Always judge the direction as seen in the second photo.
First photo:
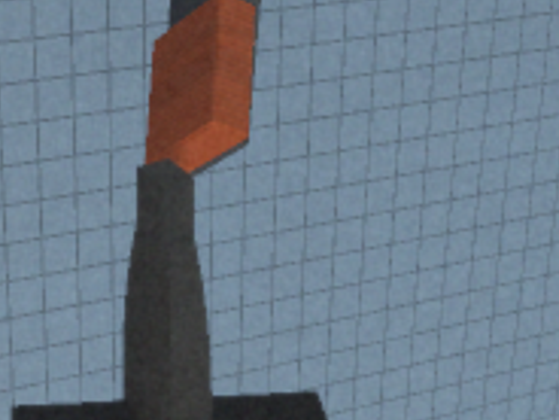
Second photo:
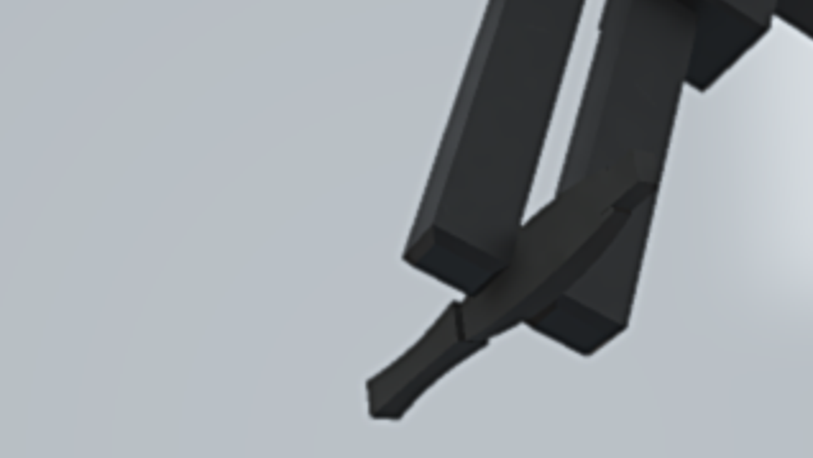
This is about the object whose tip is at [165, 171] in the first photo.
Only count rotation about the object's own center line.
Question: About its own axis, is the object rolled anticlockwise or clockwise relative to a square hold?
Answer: anticlockwise
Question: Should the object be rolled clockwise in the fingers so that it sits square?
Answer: yes
